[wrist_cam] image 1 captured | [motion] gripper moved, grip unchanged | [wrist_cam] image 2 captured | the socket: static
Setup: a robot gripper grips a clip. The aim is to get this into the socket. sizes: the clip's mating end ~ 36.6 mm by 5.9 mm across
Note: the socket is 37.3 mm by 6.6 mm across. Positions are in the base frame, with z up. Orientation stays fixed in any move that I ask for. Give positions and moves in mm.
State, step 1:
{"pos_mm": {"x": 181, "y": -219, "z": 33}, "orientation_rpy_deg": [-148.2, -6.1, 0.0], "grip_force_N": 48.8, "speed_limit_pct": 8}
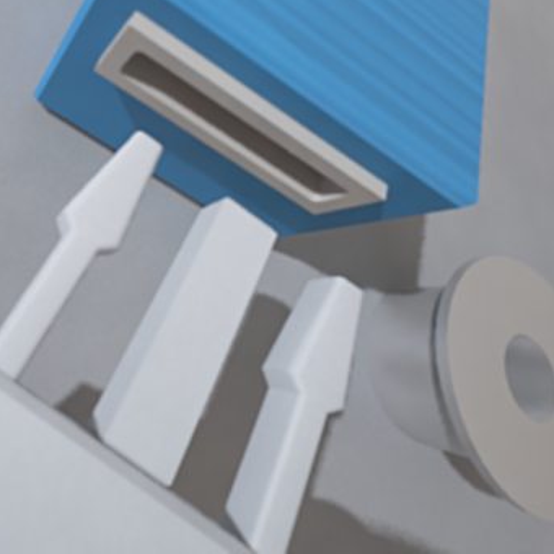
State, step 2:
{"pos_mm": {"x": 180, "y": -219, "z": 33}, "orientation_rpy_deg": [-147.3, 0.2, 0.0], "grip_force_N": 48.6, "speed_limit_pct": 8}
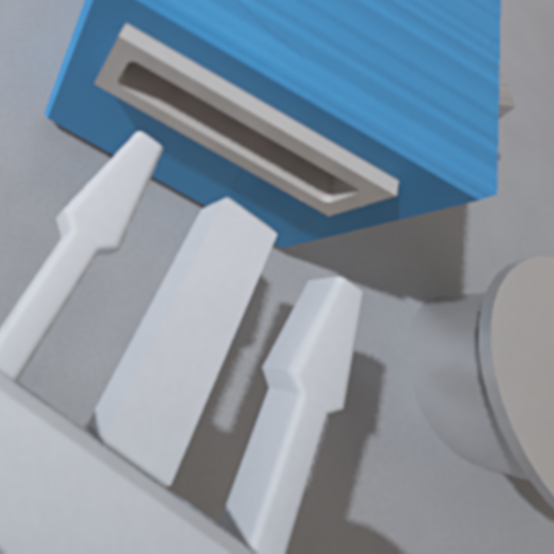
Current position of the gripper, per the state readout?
{"x": 180, "y": -219, "z": 33}
